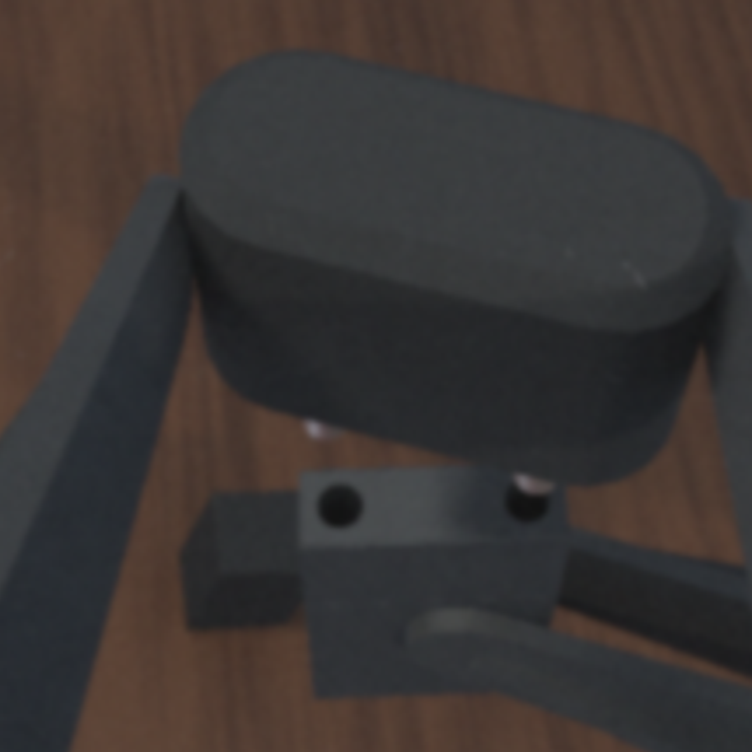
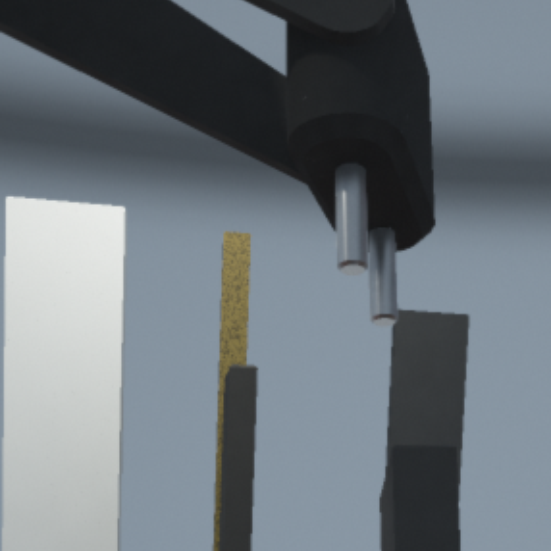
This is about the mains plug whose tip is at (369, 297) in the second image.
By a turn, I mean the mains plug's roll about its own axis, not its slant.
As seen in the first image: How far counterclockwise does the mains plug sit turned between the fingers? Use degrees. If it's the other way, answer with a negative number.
-12.2
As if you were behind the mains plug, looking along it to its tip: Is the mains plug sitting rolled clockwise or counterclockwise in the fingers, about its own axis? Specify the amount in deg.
clockwise, 12.2 degrees
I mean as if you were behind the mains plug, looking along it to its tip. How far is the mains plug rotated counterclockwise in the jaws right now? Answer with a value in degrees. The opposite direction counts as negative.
-12.2
